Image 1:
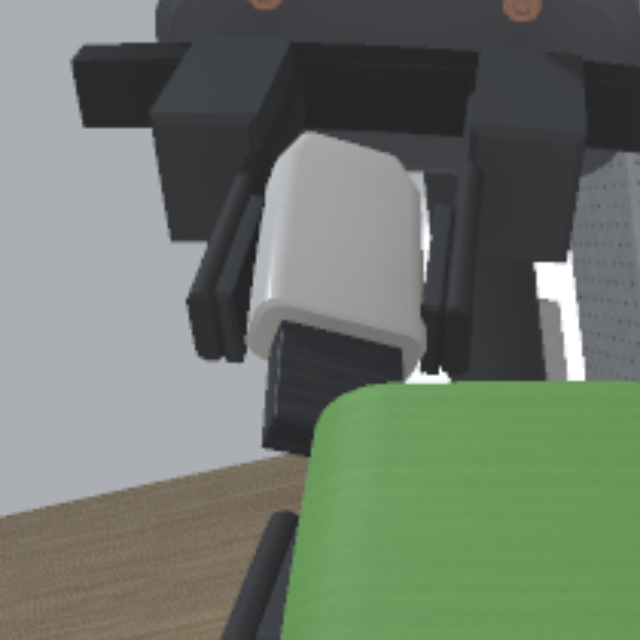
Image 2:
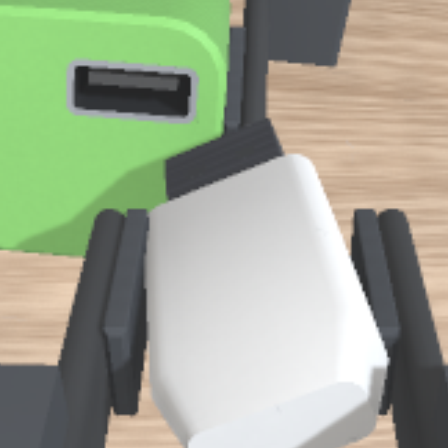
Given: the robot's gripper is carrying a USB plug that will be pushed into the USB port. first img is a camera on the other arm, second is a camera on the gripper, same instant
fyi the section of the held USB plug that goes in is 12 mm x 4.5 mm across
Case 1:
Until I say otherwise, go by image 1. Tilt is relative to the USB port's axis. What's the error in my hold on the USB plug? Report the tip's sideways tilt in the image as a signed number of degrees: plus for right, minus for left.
6°
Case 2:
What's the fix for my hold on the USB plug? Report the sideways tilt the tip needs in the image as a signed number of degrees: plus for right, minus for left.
-6°
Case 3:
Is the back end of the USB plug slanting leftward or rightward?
It slants leftward.
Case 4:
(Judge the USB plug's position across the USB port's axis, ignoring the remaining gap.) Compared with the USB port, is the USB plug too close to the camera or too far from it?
Too far
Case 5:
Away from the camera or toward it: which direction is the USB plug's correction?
Toward the camera.
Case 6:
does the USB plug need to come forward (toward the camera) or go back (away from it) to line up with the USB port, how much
forward, 6.8 mm
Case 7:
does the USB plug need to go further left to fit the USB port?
no
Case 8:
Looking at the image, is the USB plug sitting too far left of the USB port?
Yes
